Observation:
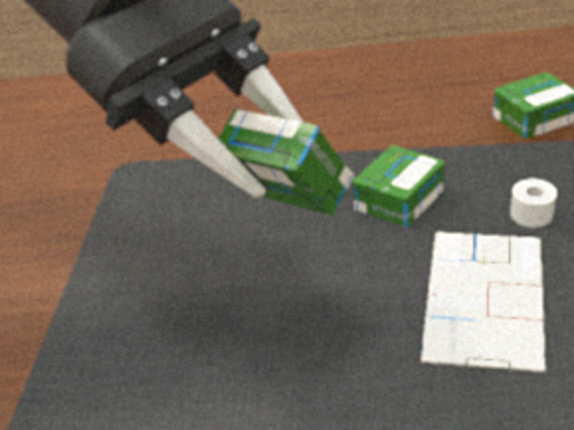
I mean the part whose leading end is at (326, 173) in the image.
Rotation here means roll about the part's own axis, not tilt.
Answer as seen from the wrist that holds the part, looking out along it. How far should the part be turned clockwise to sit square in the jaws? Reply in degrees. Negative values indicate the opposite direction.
-28

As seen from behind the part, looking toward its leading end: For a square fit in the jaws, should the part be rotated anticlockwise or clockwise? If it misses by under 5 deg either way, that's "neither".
anticlockwise
